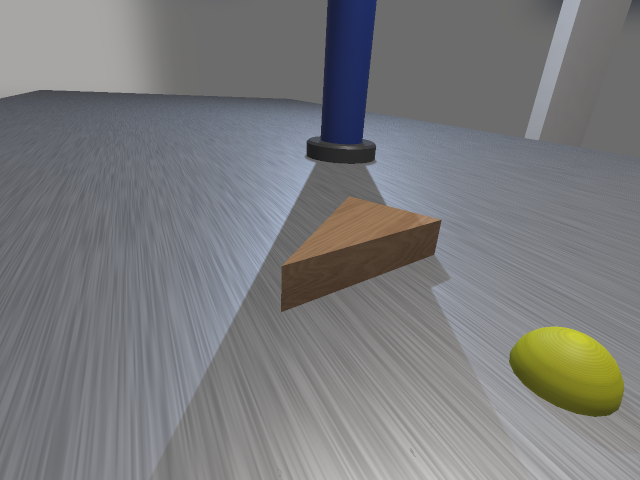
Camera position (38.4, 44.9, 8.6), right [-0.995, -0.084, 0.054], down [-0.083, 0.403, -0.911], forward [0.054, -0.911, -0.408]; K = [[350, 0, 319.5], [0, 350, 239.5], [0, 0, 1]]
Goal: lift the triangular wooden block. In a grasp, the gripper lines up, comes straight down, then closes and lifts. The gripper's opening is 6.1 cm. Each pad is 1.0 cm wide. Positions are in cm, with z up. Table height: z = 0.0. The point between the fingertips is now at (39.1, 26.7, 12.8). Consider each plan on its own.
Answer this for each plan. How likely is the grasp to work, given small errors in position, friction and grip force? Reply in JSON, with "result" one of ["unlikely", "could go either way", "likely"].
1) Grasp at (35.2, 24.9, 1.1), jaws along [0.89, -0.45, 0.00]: {"result": "could go either way"}
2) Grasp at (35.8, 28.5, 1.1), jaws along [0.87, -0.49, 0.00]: {"result": "unlikely"}
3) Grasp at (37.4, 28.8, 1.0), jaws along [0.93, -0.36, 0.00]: {"result": "likely"}
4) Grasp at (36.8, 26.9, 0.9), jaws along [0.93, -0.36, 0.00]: {"result": "likely"}
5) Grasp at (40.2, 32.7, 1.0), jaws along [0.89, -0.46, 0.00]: {"result": "likely"}
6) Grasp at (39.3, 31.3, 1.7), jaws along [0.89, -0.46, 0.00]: {"result": "likely"}
